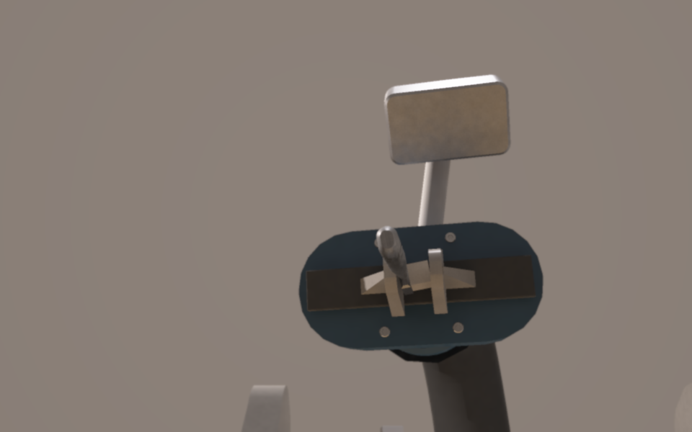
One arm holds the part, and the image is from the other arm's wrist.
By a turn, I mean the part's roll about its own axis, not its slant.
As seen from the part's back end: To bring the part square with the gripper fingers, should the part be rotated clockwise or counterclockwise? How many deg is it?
7.4° counterclockwise
